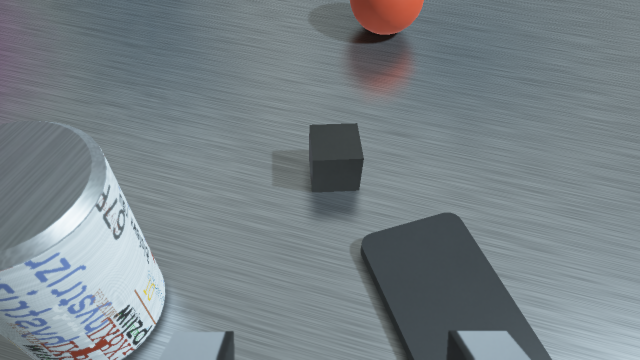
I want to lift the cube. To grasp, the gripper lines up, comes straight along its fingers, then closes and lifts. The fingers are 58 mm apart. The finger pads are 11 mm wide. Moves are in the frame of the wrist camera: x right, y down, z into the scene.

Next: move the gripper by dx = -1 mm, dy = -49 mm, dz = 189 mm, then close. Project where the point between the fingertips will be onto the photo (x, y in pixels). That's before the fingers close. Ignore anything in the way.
(326, 175)

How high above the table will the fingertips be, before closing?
7 mm

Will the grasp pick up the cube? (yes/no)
yes

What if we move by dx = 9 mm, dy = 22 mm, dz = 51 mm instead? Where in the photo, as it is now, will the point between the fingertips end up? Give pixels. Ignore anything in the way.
(359, 357)

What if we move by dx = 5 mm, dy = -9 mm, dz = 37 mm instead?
(349, 285)

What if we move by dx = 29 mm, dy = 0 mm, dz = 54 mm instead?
(409, 298)

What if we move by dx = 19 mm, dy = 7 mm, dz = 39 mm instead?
(390, 327)
